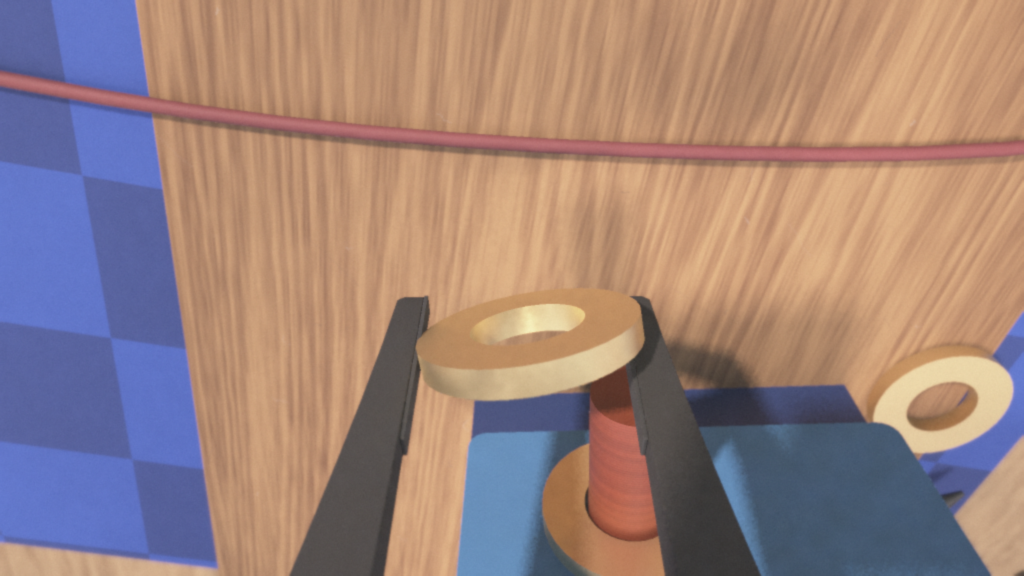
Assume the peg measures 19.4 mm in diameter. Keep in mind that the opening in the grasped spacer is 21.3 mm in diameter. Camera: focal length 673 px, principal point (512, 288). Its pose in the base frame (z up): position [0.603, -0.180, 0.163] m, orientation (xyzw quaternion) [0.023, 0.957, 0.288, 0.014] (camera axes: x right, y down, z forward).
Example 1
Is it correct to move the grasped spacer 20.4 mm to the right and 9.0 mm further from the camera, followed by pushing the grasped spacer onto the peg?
Not yet. Swing the grasped spacer's rear end 9 degrees to the right and 17 degrees nearer to the camera, pivoting on its leading end. Then make that move, and slide it straight on.
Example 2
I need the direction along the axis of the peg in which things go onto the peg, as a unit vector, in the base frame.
[0.00, 1.00, 0.00]
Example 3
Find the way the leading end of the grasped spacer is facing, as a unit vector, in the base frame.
[-0.13, 0.94, 0.31]
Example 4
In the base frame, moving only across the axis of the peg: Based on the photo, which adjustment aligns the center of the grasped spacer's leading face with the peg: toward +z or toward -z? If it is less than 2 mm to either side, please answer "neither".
-z
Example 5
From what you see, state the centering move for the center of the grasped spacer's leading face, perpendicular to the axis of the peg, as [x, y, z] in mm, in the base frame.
[-21.1, 0.0, -7.2]
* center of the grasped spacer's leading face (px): (532, 351)
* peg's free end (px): (637, 393)
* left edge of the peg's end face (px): (590, 391)
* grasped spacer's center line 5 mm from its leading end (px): (527, 325)
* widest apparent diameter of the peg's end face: 95 px
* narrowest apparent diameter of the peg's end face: 63 px
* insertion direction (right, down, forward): [0.05, 0.83, 0.55]
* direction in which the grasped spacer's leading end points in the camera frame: [0.18, 0.95, 0.26]
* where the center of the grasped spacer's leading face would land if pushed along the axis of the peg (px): (535, 420)
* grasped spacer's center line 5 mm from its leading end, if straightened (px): (531, 329)
